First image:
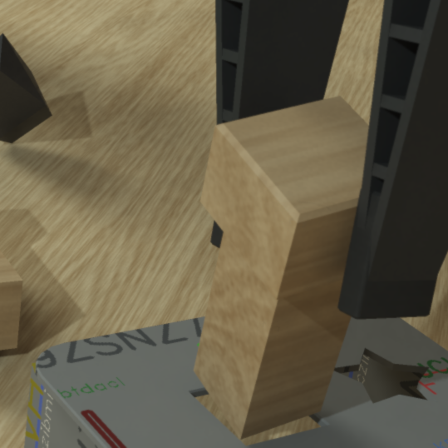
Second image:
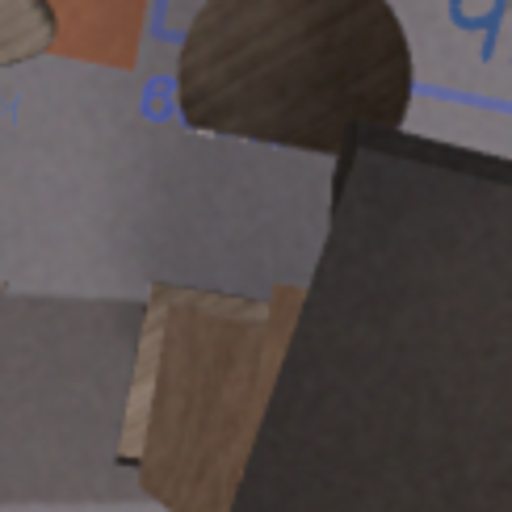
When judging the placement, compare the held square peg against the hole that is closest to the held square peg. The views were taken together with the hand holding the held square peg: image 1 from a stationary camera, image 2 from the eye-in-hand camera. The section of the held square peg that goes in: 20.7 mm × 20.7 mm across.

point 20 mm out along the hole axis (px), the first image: (272, 329)
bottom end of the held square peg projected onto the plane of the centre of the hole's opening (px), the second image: (237, 393)
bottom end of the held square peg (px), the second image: (240, 407)
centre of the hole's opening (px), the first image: (258, 407)

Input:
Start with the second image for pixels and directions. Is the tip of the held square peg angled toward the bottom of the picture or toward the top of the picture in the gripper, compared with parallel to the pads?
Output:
down
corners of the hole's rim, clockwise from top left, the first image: (190, 391), (269, 374), (327, 423), (246, 444)
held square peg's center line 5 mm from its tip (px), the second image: (253, 413)
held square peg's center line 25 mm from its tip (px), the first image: (277, 313)
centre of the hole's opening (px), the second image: (227, 389)
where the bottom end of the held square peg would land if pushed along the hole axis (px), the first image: (253, 408)
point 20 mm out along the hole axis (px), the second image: (242, 459)

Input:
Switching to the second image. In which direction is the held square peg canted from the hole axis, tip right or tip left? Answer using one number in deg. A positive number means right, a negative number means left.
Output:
-14.3

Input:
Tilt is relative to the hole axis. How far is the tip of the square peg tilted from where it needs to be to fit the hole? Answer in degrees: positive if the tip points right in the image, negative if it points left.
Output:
-14.3°
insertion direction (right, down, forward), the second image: [-0.13, -0.36, 0.92]

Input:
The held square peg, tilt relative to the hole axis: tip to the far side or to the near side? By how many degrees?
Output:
11.2° to the far side

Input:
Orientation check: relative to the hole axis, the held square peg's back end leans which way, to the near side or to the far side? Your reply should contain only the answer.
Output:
near side

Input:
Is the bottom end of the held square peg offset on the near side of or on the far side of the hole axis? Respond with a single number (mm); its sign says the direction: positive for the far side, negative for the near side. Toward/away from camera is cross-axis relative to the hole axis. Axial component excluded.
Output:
0.7

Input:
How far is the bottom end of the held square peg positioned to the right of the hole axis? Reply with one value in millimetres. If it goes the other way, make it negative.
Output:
1.0

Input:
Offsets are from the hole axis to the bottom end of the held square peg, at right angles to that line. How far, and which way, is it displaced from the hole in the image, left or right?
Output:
1.0 mm right

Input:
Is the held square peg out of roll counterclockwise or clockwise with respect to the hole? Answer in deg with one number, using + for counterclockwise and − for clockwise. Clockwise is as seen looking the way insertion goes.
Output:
-1.2
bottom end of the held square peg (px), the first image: (256, 390)
